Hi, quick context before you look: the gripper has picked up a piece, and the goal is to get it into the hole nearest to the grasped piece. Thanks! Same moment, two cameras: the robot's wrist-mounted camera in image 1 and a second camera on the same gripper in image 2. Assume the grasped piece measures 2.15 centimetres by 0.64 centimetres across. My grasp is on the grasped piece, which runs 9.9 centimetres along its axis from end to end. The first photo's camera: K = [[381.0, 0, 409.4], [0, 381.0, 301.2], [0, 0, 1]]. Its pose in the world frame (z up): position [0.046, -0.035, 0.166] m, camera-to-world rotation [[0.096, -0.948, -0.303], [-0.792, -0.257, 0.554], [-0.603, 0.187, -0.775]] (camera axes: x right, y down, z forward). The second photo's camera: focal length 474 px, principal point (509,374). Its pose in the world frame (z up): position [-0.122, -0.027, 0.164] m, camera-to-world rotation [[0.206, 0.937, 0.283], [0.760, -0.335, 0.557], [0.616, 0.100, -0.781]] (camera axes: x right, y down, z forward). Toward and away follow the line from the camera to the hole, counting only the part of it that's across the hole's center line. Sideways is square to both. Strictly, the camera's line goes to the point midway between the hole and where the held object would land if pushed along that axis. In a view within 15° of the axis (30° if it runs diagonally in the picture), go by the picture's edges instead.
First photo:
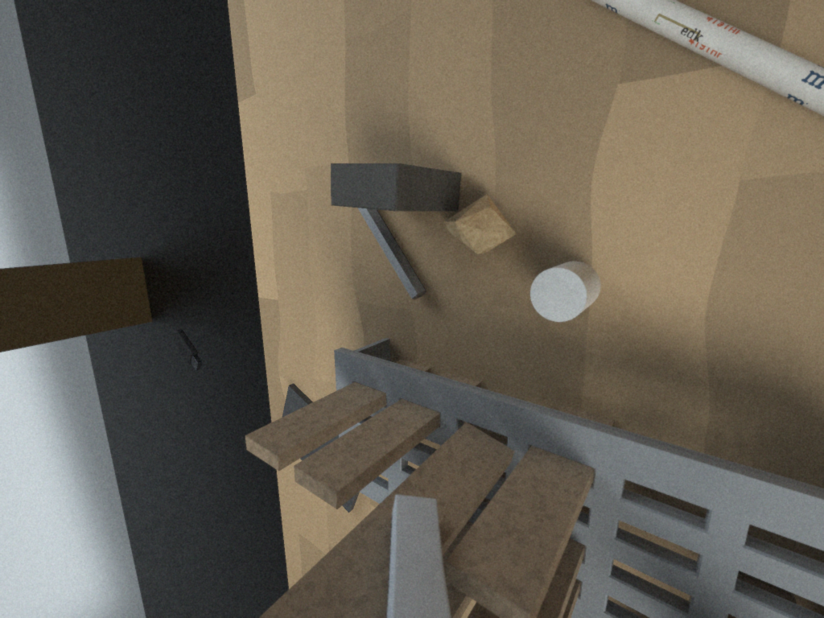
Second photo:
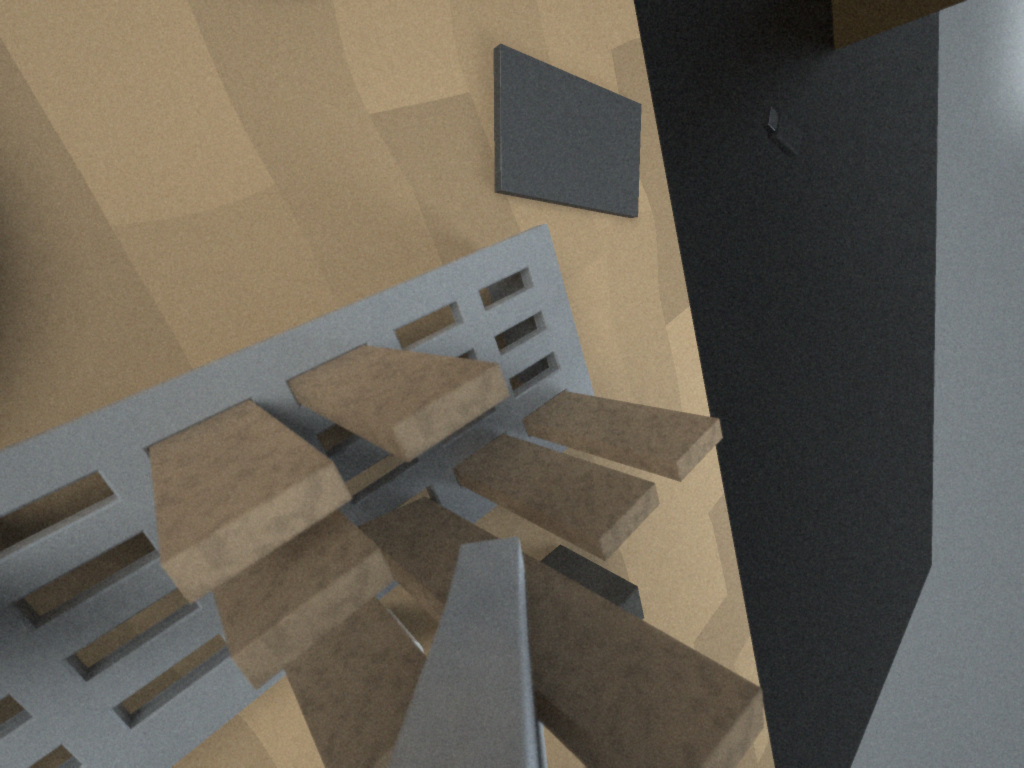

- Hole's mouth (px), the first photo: (481,436)
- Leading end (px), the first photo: (487,441)
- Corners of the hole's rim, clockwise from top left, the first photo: (457,419), (507,437), (506,453), (457,434)
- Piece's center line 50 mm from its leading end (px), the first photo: (412,526)
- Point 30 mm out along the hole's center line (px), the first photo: (440,476)
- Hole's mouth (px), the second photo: (404,516)
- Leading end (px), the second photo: (394,520)
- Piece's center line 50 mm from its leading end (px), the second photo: (494,594)
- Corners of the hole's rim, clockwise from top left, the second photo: (367,530), (431,485), (439,503), (377,549)
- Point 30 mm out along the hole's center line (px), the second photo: (459,556)
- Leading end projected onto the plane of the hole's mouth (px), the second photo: (394,520)
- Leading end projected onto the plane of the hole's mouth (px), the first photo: (488,441)

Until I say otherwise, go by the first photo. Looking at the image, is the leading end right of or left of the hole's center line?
Right

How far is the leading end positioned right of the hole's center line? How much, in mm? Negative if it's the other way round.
+3.4

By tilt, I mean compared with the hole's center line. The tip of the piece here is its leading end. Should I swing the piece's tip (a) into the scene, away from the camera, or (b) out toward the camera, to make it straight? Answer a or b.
a

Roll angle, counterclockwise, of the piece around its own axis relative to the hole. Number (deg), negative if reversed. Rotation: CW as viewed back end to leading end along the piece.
-13

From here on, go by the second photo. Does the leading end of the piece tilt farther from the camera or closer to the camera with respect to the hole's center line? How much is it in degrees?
Farther, 2 degrees

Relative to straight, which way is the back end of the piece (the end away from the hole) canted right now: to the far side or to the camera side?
Camera side
